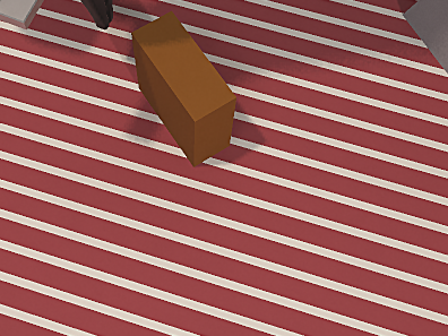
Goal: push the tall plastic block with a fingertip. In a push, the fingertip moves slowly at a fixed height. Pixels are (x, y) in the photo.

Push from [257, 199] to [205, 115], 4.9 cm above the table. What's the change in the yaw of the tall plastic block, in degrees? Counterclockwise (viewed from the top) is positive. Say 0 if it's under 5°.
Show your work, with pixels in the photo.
In the photo, it goes mostly up.
The center of mass is at [183, 92]. Projected to the push's height, it's at [183, 78].
The push's line passes through the center of mass.
Pushing up, through the center of mass, slides it with almost no turn.
Answer: 0
